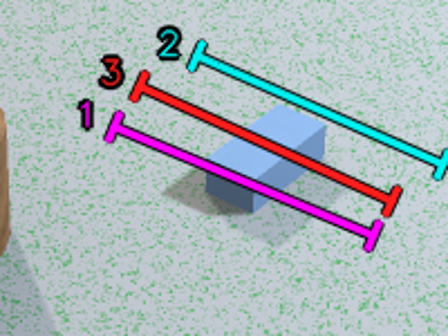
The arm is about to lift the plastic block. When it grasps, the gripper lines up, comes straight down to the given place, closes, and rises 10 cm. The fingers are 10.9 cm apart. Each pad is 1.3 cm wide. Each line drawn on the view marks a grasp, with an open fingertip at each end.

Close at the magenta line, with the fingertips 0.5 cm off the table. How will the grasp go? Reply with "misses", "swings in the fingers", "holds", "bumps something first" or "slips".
holds
